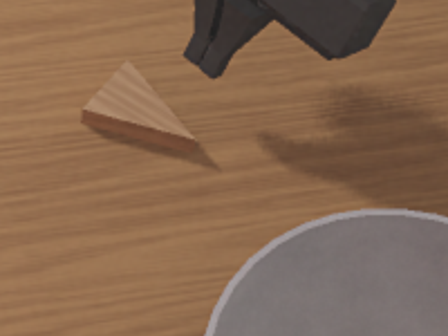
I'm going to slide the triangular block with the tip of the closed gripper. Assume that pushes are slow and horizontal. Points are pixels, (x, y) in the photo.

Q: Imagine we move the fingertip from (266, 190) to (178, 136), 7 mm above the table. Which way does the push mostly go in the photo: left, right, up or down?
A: left

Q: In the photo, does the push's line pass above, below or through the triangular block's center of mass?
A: Through it

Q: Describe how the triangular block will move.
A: It slides along with almost no turn.
